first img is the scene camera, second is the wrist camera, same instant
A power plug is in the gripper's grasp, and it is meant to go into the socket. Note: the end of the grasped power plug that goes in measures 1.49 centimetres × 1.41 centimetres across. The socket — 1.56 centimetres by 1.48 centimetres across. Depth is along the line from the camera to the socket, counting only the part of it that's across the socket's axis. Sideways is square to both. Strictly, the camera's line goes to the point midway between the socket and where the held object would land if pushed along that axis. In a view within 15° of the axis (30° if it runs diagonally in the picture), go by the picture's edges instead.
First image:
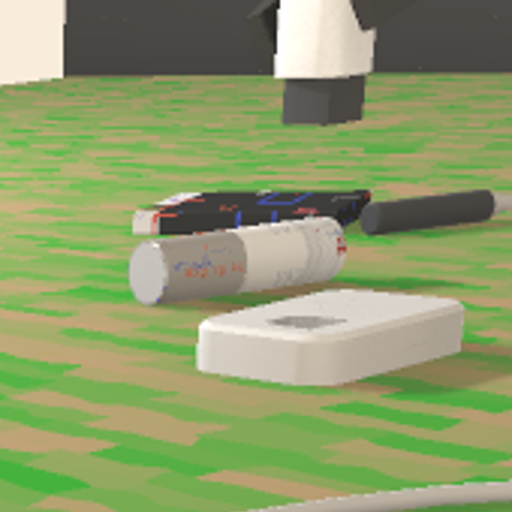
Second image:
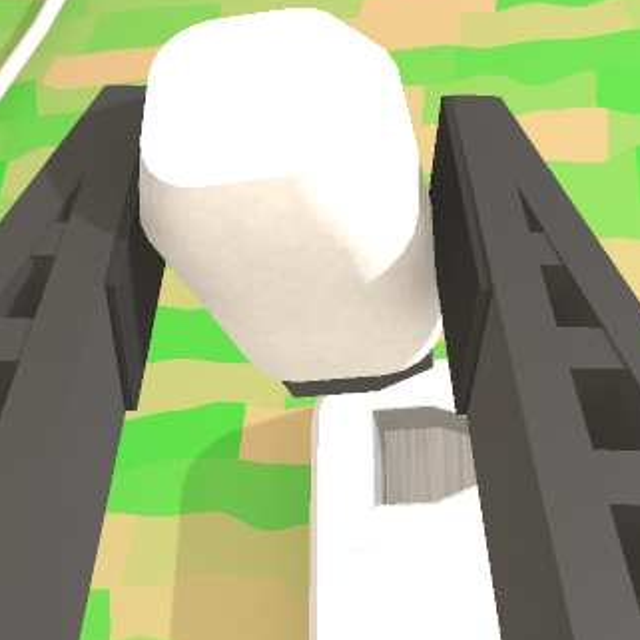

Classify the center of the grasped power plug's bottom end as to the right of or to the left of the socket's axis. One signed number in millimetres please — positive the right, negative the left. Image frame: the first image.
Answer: 0.1
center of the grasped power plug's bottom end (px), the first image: (319, 122)
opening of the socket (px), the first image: (303, 321)
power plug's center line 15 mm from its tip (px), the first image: (323, 60)
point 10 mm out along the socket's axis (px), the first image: (306, 283)
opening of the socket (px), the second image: (423, 453)
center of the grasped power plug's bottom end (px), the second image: (363, 330)
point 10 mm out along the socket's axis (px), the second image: (414, 435)
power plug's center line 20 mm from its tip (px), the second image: (321, 246)
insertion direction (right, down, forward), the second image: [0.20, 0.50, 0.84]
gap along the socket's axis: 50.7 mm
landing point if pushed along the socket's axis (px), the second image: (423, 454)
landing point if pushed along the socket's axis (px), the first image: (303, 321)
